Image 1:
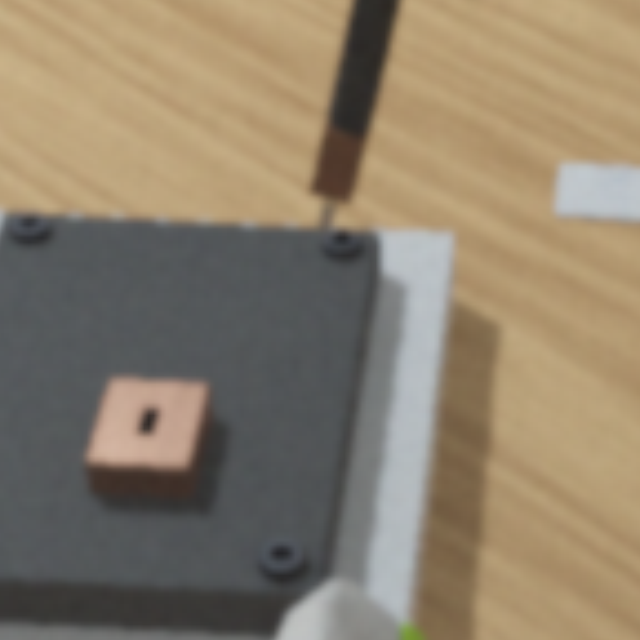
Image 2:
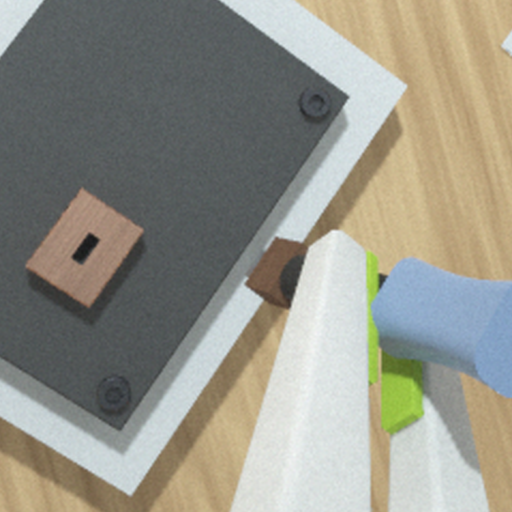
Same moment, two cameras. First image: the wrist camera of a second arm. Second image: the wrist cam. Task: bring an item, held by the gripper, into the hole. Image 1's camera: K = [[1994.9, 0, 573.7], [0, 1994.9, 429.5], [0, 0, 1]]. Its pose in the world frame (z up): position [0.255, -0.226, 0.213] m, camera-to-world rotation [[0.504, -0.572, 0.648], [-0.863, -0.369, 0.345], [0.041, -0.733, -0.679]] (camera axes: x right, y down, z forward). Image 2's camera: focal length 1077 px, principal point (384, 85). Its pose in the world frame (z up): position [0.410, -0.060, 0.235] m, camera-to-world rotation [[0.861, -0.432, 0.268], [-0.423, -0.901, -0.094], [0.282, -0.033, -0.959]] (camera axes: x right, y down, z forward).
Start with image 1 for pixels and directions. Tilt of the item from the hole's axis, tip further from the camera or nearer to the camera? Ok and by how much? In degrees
6 deg nearer
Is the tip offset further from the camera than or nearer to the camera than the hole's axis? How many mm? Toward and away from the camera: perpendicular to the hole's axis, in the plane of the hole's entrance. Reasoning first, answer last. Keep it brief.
Tip at (326, 221), hole at (148, 421)
Gap along the axis ≈ 24.0 mm
Pushed straight in, it lands at (333, 357)
Its miss has a component of 47.3 px further from the camera
Scale that way ≈ 4.78 px/mm
Offset = 47.3 / 4.78 = 9.9 mm
So: 9.9 mm further
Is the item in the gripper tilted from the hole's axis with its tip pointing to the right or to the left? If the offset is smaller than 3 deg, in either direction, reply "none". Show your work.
Tip at (326, 221)
20 mm back along its center line: (356, 87)
If it were straight, that would be at (319, 93)
The difference has a component of 38.9 px to the right
At about 7.89 px/mm, that's 38.9 / 7.89 = 4.9 mm
Its rear end leans asin(4.9 / 20) = 14° that way, so its tip points to the left
So: left
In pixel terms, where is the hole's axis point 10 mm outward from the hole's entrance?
(140, 365)
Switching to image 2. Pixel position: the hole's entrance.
(85, 248)
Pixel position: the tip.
(257, 265)
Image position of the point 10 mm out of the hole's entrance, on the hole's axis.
(86, 255)
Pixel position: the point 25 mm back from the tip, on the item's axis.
(327, 285)
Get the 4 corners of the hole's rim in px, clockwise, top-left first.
(89, 232), (100, 239), (82, 265), (70, 257)
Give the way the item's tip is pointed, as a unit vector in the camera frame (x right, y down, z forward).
[-0.53, 0.02, 0.85]
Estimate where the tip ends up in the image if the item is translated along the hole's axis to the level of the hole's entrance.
(236, 249)
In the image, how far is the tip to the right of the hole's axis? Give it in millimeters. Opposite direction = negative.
27.8
